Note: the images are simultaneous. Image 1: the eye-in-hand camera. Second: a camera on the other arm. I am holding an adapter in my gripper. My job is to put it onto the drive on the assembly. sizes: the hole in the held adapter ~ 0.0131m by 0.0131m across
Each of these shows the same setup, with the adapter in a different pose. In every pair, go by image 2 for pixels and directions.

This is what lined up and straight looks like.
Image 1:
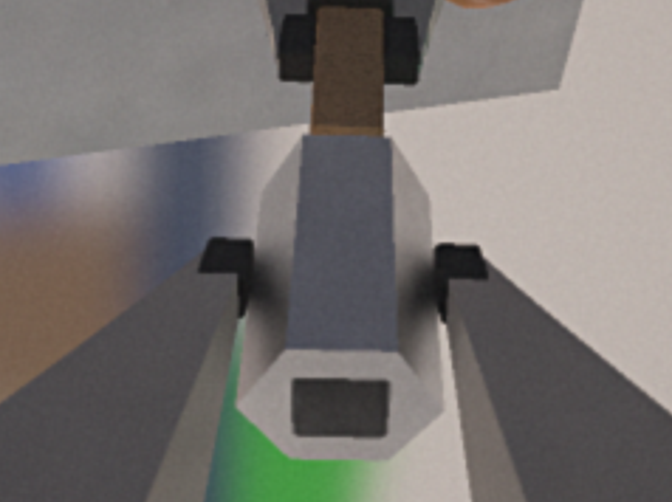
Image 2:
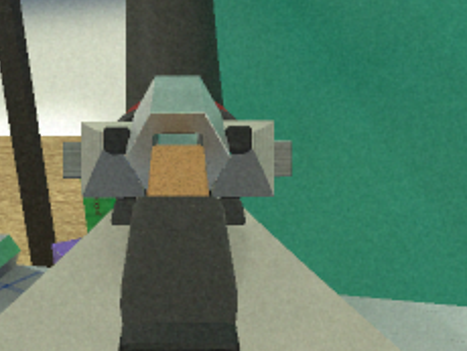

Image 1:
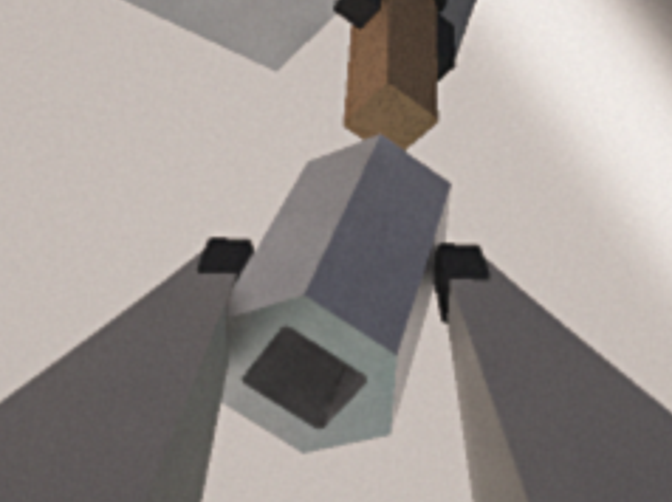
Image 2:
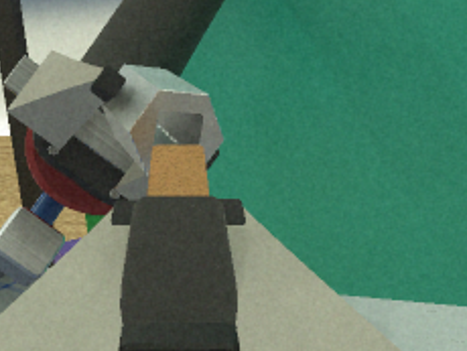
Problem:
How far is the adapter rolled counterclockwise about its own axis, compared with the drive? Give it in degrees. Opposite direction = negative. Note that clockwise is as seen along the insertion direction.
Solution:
+10

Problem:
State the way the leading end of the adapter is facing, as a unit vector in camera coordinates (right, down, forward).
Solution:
[0.30, 0.34, -0.89]

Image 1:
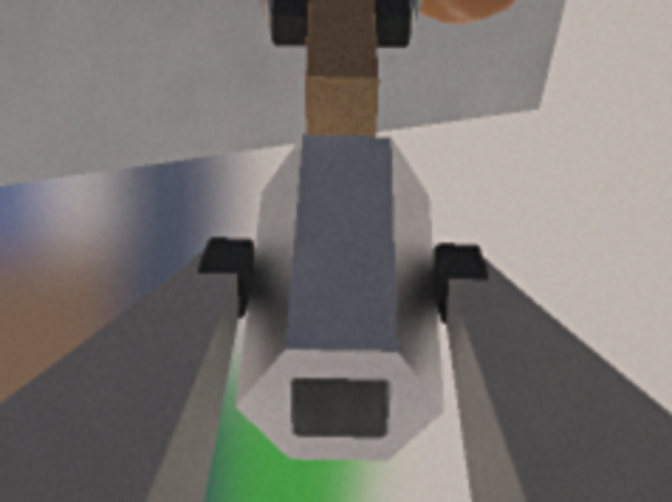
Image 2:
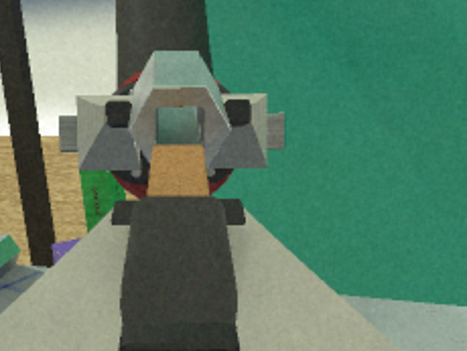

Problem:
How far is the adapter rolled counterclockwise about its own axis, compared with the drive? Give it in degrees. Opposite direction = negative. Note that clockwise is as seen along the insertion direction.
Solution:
0

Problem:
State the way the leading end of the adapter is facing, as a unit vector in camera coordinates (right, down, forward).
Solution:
[0.04, 0.43, -0.90]

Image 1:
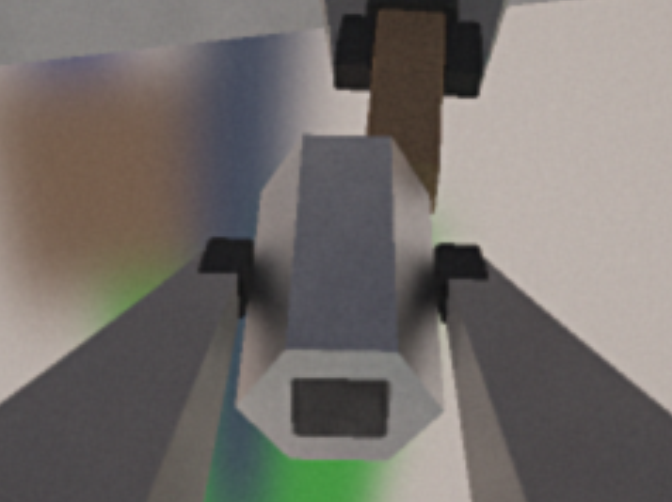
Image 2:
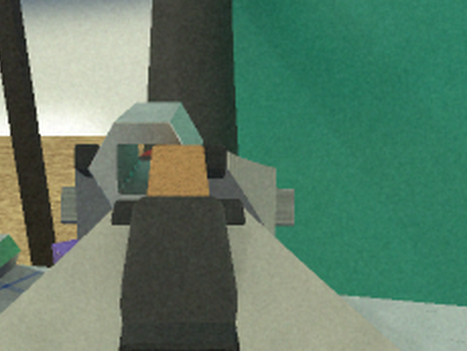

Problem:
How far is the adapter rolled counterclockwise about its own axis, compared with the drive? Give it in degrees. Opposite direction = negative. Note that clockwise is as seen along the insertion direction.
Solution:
0

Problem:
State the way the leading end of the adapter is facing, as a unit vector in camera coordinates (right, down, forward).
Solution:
[-0.05, 0.26, -0.96]
